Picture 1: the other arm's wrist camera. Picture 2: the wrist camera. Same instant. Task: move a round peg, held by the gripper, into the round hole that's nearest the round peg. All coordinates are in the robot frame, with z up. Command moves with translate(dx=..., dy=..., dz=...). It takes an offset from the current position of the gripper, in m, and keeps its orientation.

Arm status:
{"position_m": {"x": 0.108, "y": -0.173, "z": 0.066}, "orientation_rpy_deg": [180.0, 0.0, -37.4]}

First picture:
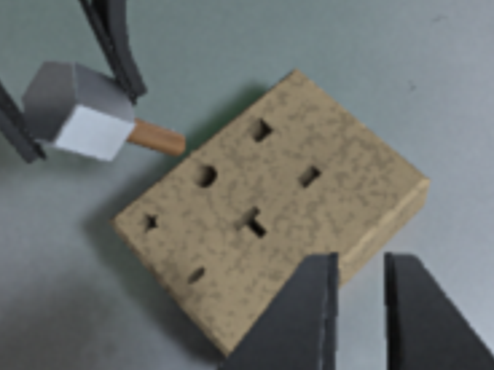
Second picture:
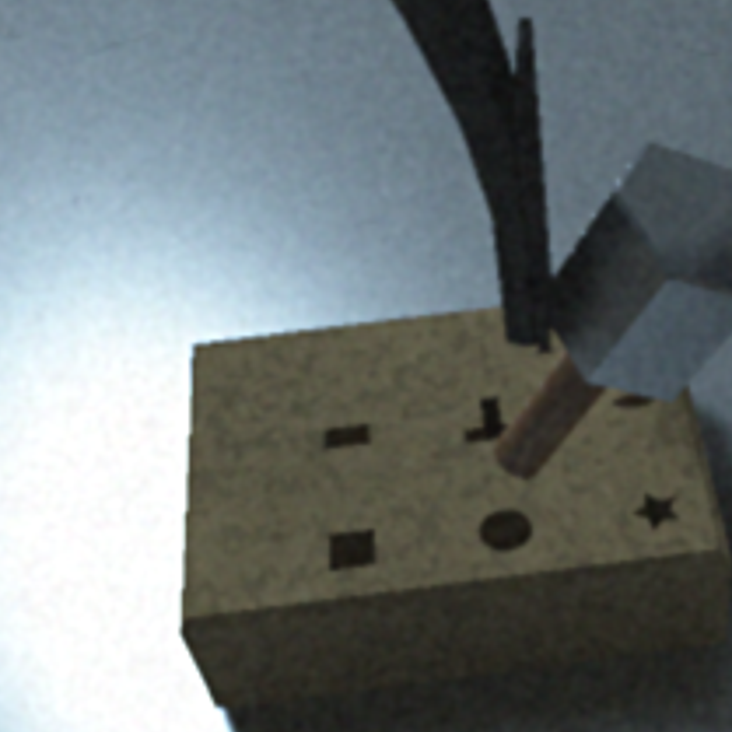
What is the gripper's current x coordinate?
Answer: 0.108

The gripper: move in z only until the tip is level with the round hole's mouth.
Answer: translate(dx=0.000, dy=0.000, dz=-0.018)

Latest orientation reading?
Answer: [180.0, 0.0, -37.4]
